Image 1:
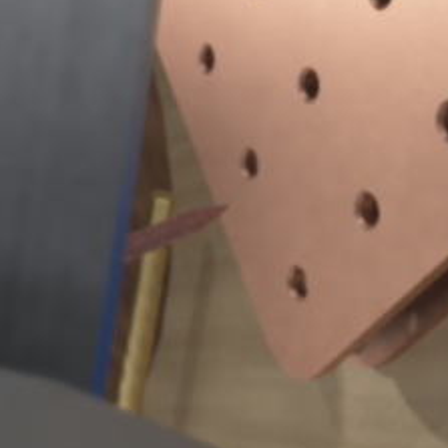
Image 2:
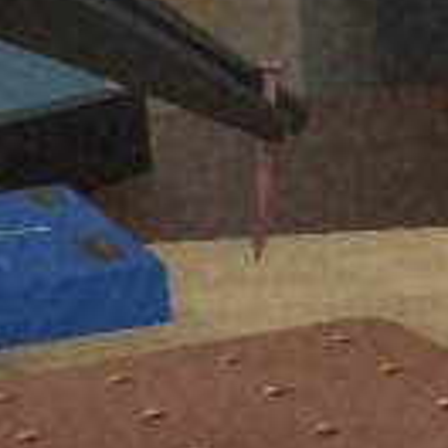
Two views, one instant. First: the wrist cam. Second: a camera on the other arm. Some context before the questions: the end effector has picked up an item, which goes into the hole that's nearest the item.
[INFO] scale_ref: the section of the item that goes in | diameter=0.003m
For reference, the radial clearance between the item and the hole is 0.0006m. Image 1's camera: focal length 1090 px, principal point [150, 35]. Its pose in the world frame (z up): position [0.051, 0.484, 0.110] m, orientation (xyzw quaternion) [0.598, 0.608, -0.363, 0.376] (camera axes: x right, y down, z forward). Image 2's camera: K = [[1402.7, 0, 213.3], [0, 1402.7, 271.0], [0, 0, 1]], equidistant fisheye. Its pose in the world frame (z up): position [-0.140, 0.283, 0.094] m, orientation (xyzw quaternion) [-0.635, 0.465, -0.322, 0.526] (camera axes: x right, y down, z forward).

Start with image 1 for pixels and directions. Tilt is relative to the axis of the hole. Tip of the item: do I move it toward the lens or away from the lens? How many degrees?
Away from the lens, 6°

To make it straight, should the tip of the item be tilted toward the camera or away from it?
The tip should be tilted 6° away from the camera.

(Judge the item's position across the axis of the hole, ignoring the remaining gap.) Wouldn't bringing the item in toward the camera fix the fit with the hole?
Yes

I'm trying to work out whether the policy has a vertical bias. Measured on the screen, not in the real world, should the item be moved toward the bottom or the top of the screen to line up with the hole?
Bottom

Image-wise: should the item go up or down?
Down

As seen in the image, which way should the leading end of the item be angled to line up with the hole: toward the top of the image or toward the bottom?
bottom

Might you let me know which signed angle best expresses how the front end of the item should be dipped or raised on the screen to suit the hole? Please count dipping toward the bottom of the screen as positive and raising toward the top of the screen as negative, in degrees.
+16°
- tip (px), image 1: [227, 206]
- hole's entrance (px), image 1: [366, 210]
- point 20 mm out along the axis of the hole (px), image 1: [236, 224]
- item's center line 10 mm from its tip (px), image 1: [159, 235]
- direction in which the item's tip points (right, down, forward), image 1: [0.87, -0.30, 0.39]
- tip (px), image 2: [257, 261]
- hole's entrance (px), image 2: [235, 358]
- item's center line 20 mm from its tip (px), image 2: [265, 144]
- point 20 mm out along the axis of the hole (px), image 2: [226, 247]
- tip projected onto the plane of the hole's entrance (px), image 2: [264, 361]
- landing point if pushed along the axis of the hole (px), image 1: [339, 196]
